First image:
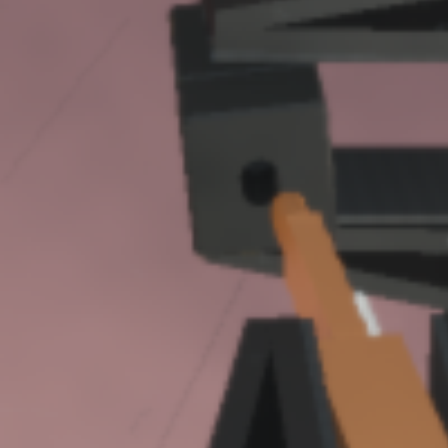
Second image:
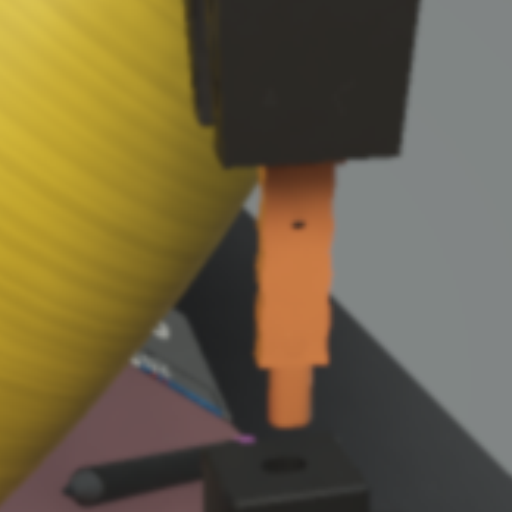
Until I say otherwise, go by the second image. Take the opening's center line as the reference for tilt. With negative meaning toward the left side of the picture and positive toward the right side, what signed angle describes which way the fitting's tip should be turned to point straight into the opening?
+2°

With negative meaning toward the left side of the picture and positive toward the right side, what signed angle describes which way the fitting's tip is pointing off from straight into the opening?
-2°

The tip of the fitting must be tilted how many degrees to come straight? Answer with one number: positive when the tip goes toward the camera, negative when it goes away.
+5°

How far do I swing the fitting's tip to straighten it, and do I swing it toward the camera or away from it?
5°, toward the camera

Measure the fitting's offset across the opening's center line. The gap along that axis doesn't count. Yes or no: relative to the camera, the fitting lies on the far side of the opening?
No
